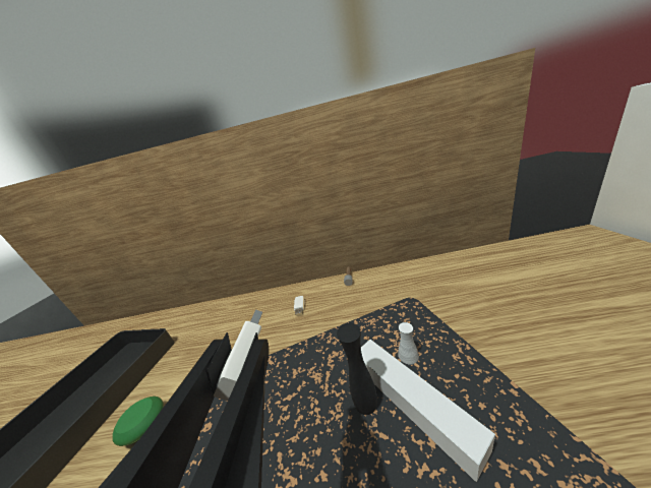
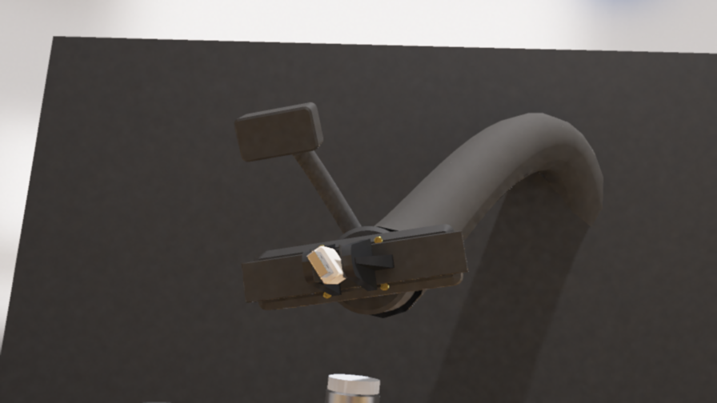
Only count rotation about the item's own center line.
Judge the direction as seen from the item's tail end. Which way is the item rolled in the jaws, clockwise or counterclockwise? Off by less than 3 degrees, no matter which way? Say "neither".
clockwise

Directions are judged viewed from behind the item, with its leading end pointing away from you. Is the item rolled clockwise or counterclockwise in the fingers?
clockwise

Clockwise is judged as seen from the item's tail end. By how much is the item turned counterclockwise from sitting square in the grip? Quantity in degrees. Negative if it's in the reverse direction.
-26
